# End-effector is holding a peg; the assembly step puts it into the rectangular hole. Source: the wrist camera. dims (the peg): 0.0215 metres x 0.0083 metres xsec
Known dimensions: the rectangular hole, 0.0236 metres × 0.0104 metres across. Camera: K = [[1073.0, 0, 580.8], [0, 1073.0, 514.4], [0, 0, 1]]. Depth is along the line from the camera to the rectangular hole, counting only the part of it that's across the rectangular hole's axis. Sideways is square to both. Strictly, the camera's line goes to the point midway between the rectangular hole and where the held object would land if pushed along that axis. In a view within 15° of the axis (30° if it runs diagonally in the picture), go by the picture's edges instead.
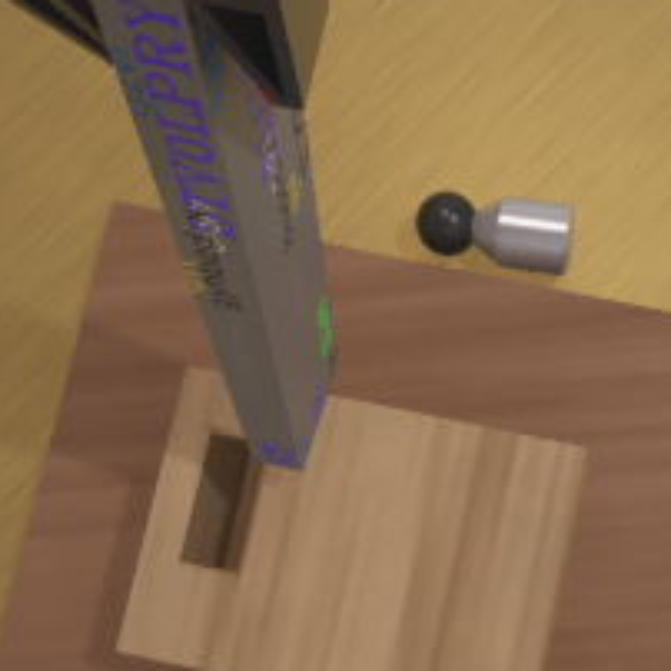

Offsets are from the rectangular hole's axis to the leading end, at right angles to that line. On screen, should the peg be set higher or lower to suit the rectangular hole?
lower
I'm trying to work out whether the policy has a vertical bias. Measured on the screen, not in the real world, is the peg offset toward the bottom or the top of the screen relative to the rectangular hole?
Top
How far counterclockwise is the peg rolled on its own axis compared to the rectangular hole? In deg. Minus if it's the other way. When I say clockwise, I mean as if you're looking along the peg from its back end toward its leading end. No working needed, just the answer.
0
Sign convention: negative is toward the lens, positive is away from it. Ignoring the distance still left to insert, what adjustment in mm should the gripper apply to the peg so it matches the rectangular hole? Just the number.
7.5
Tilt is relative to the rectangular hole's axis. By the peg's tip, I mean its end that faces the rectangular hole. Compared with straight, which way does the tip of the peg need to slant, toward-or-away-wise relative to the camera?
Toward the camera
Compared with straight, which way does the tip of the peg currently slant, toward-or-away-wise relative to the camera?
Away from the camera
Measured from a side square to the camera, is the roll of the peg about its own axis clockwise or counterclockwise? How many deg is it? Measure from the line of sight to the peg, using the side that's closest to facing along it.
Clockwise, 28 degrees
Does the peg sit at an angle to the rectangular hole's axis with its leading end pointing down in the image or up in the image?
Down
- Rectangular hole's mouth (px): (221, 501)
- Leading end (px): (296, 409)
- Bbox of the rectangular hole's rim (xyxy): [176, 430, 266, 574]
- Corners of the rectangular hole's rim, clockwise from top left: (208, 430), (266, 442), (234, 574), (176, 561)
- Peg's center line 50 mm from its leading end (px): (254, 227)
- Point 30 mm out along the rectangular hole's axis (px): (149, 479)
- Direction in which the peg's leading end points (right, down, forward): [-0.14, 0.36, 0.92]
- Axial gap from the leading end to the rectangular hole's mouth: 8.2 mm
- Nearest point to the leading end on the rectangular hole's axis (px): (204, 496)
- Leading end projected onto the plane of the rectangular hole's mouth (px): (310, 418)
